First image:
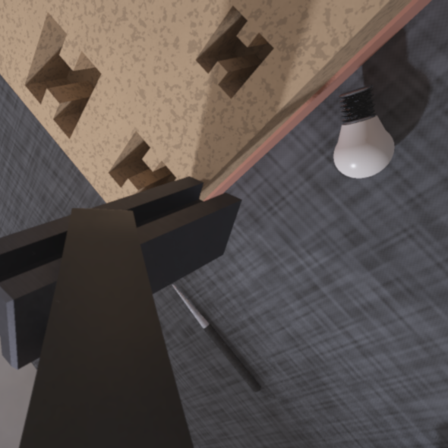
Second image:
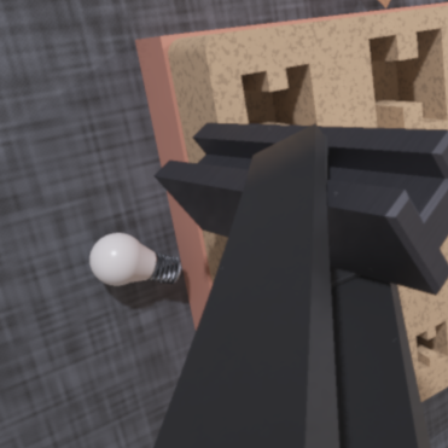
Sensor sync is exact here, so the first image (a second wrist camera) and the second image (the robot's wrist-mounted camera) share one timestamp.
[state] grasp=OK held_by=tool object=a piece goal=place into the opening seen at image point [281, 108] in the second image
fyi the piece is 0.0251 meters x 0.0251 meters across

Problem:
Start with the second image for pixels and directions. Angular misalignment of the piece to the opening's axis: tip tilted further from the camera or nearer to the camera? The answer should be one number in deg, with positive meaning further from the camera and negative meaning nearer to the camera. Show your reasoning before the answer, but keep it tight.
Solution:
If it were straight, the piece would be seen about 24° from end-on
It's seen about 30° from end-on
Its back end leans 30 - 24 = 6° further from the camera, so its tip points nearer to the camera
Answer: -6
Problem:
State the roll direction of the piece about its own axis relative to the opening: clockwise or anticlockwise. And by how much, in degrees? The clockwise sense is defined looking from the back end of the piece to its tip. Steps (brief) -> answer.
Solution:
Across its tip, its midline runs from (179, 201) to (224, 153)
Matched to the opening, that would run from (171, 185) to (231, 168)
So it's rolled about 30° anticlockwise
Answer: anticlockwise, 30 degrees
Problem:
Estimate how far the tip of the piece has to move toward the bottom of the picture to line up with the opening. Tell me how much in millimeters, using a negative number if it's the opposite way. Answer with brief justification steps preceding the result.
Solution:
Tip at (202, 176), opening at (281, 108)
Gap along the axis ≈ 3.2 mm
Pushed straight in, it lands at (198, 175)
Its miss has a component of 81.3 px toward the bottom of the picture
Scale that way ≈ 2.9 px/mm
Offset = 81.3 / 2.9 = 28.0 mm
Answer: -28.0
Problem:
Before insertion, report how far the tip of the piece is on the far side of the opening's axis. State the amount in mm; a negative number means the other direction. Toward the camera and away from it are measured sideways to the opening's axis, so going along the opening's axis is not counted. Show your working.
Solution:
The second image: tip at (202, 176), opening at (281, 108)
The first image: tip at (208, 214), opening at (140, 175)
Let g be the gap along the axis, d the offset away from the second image's camera, and s the offset downward in the second image
s ≈ 28.1 mm
In the second image it looks -24.2 mm out along the axis: 0.5 g + 0.86 d - 0.11 s = -24.2
In the first image it looks -19.4 mm out along the axis: 0.65 g - 0.76 s = -19.4
Solving: g = 3.0 mm, d = -26.3 mm
Answer: -26.3
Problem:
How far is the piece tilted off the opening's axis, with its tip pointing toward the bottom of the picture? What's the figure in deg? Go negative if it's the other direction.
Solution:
4
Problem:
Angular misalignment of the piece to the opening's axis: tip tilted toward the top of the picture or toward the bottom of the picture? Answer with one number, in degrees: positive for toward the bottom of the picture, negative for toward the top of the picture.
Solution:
4
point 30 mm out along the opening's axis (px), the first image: (96, 195)
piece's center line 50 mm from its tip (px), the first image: (122, 252)
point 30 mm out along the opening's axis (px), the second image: (329, 113)
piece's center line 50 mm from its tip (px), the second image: (297, 191)
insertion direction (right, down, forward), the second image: [-0.59, -0.17, 0.79]
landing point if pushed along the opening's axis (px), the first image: (211, 212)
